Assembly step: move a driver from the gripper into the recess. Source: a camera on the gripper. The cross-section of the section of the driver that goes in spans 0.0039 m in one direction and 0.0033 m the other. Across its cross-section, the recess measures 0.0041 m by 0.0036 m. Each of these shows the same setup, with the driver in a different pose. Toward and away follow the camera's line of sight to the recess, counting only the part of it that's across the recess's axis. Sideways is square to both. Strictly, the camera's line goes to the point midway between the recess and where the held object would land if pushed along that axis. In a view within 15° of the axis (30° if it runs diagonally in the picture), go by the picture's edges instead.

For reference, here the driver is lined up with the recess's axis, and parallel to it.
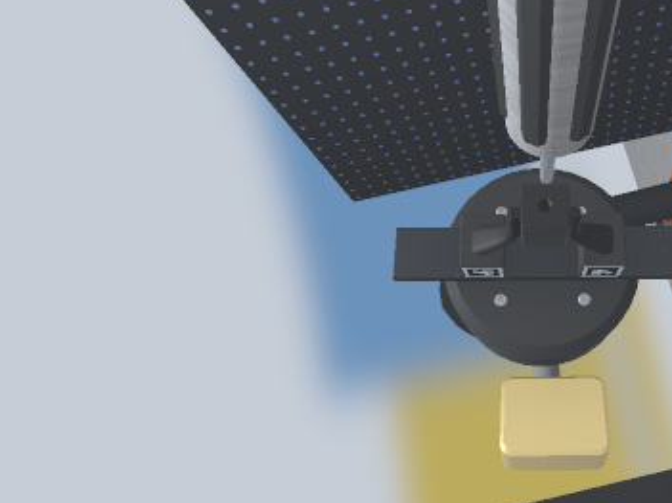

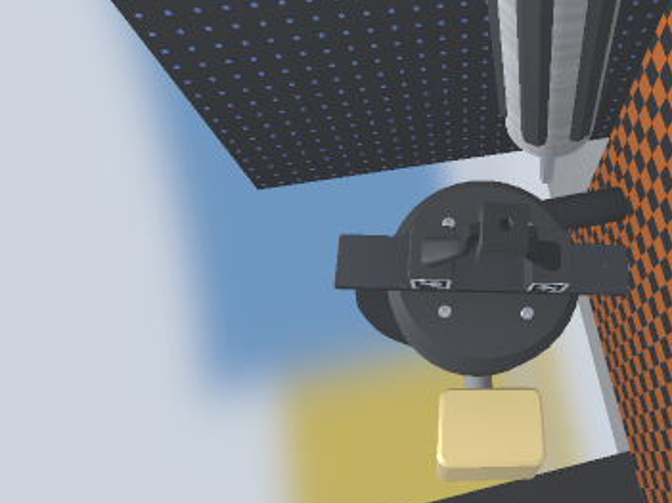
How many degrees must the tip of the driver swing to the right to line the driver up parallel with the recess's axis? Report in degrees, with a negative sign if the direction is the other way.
-9

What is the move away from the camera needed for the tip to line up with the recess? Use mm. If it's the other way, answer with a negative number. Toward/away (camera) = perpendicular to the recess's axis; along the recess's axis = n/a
-7.2

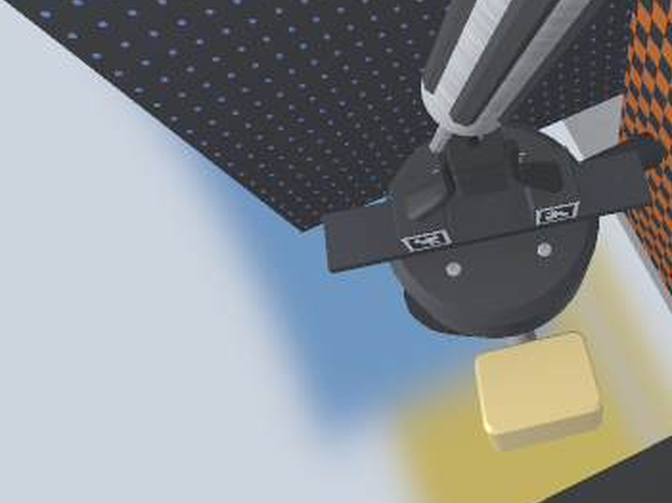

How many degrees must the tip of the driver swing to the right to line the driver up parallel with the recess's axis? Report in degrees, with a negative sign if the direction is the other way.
+18

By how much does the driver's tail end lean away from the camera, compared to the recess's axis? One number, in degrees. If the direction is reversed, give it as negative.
-11

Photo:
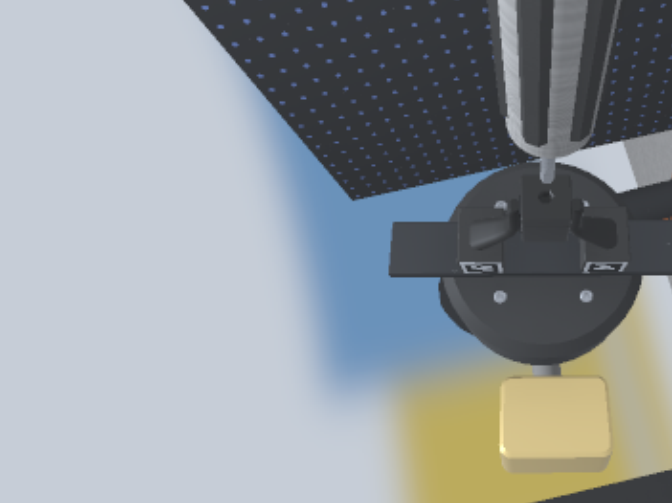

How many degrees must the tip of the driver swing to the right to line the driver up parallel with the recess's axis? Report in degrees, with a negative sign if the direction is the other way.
0

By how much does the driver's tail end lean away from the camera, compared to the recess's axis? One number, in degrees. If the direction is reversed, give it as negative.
0

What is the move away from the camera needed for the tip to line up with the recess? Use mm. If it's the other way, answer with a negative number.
-0.1

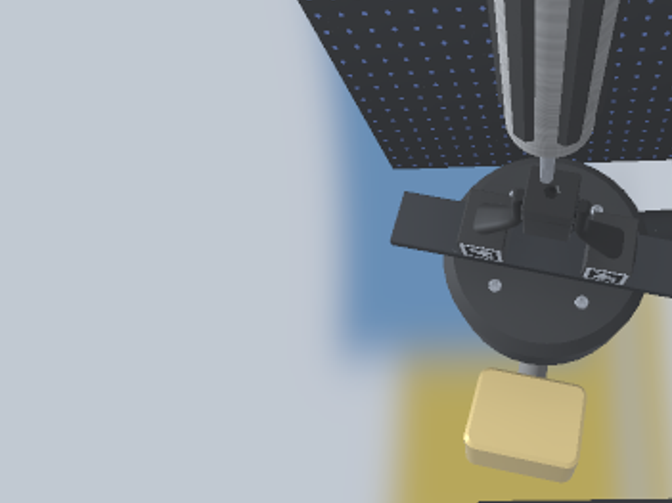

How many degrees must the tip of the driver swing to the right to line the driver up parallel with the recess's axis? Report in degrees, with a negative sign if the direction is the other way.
0

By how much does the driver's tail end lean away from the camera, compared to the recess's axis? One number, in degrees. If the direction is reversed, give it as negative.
0

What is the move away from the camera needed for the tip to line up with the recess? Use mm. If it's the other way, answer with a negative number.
-0.5

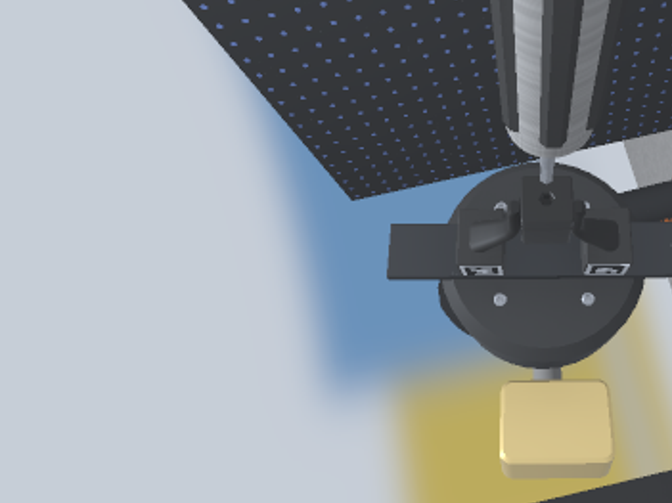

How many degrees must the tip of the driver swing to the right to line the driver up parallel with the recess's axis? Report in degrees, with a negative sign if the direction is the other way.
0

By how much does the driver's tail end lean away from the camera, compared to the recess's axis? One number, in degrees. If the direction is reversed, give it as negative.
0

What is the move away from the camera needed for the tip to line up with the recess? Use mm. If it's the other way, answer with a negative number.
-1.9
